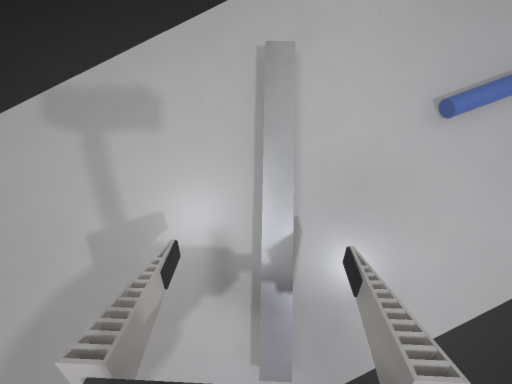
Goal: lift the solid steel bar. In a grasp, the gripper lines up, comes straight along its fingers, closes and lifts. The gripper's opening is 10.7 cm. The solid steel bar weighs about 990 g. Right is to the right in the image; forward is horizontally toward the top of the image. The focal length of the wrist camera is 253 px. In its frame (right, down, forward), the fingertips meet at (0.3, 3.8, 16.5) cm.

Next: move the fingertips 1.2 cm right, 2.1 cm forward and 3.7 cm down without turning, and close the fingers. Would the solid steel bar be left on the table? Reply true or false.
true

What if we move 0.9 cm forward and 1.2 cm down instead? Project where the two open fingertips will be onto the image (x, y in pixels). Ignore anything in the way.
(185, 232) and (338, 238)

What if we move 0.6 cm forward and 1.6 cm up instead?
(170, 241) and (352, 248)

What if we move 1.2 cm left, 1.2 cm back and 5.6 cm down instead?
(186, 251) and (309, 255)

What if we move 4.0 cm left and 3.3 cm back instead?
(116, 298) and (281, 305)

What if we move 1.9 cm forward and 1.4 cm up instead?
(172, 220) and (351, 226)

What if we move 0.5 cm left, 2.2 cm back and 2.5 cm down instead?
(183, 273) and (327, 278)

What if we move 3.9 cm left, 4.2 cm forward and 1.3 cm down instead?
(132, 186) and (281, 191)
